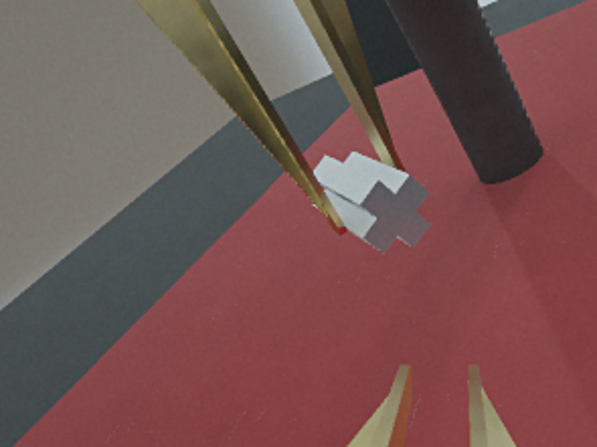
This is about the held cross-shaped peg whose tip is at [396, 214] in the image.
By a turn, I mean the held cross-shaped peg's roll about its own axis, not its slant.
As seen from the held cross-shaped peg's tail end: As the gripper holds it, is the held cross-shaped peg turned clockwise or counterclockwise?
clockwise

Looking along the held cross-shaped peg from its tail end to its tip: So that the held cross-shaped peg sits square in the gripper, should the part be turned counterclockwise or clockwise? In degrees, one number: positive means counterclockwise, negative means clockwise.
20

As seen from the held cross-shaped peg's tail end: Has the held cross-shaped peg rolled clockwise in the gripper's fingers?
yes

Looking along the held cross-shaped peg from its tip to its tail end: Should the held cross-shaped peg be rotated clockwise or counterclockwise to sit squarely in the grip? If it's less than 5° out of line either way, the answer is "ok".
clockwise
